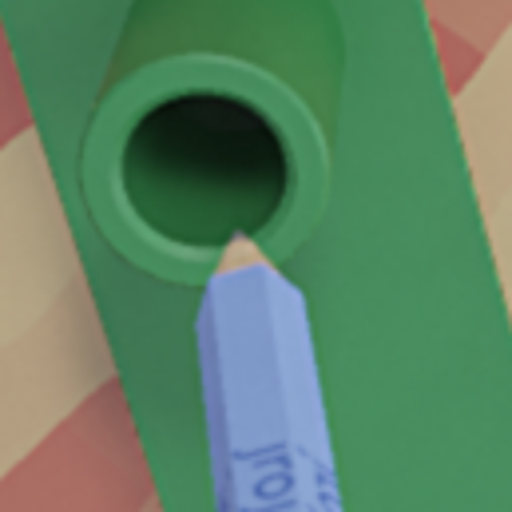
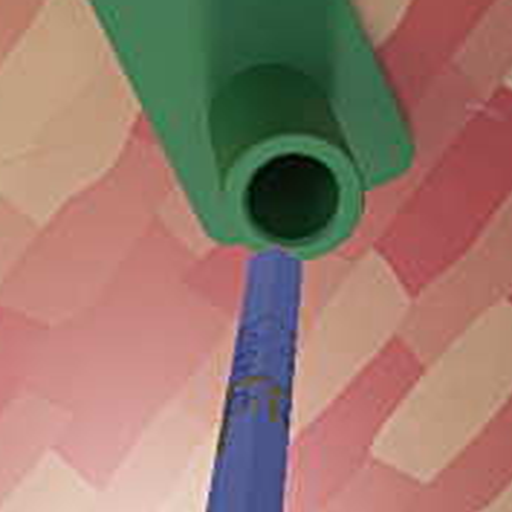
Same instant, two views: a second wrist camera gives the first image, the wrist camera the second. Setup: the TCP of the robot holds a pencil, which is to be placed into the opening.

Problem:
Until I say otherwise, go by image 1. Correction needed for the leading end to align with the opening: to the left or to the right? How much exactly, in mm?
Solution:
3.6 mm left
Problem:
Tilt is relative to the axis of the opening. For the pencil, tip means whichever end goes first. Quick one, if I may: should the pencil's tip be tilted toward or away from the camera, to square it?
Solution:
Away
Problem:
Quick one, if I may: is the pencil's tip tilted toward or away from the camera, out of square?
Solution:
Toward
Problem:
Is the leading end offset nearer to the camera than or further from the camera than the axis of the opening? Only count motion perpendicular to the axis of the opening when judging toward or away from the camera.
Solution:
nearer
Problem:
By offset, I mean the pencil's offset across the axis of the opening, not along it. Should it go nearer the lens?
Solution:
No
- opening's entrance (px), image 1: [203, 175]
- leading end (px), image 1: [238, 236]
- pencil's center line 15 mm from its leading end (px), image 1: [254, 347]
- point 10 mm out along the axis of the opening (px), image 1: [190, 226]
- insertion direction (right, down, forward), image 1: [0.04, -0.34, 0.94]
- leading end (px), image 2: [278, 245]
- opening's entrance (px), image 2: [294, 199]
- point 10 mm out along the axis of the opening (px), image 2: [304, 230]
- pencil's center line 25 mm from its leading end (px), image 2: [268, 323]
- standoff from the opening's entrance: 12.3 mm
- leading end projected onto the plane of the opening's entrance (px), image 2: [268, 205]
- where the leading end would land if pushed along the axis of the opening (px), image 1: [251, 172]
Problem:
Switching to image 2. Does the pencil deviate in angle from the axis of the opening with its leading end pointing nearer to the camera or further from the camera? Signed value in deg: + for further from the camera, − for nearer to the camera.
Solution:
7
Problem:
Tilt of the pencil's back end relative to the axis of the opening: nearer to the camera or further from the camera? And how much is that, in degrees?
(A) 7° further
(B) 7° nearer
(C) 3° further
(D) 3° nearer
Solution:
B
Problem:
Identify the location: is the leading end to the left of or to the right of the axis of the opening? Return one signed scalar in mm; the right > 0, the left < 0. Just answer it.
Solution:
-3.7
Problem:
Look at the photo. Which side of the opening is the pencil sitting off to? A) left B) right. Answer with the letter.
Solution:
A
